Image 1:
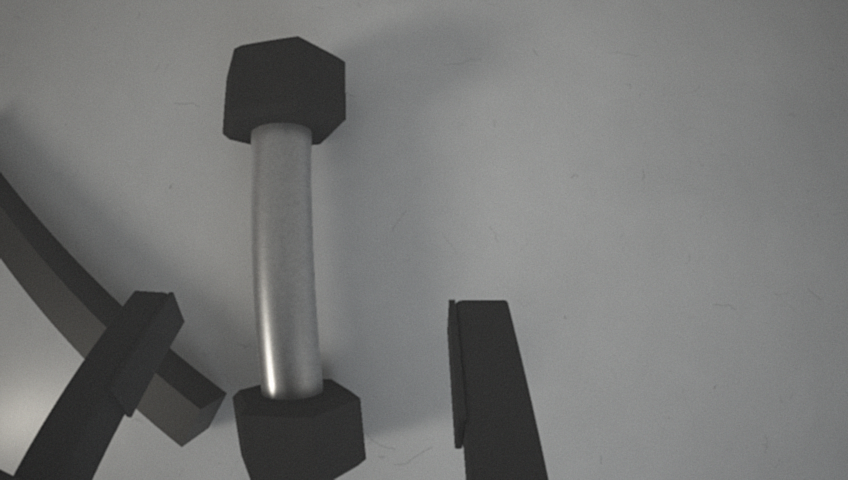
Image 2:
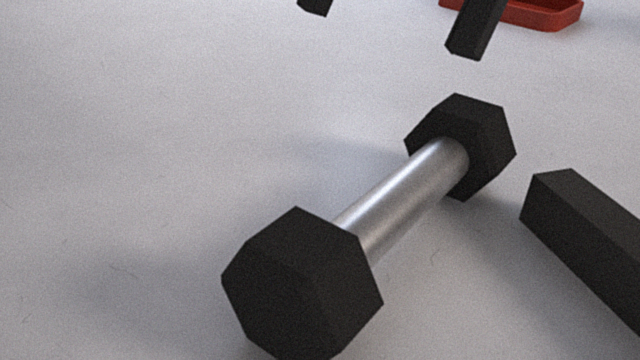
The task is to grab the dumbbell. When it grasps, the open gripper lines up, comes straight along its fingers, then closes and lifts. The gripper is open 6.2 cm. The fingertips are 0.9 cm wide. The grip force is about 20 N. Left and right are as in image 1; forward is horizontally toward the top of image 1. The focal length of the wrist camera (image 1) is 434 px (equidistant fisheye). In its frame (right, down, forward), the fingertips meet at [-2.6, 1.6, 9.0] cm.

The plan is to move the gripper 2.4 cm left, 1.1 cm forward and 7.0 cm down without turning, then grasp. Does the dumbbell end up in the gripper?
Yes

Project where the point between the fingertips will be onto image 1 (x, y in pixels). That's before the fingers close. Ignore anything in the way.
[290, 267]

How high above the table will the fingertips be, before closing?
2.0 cm
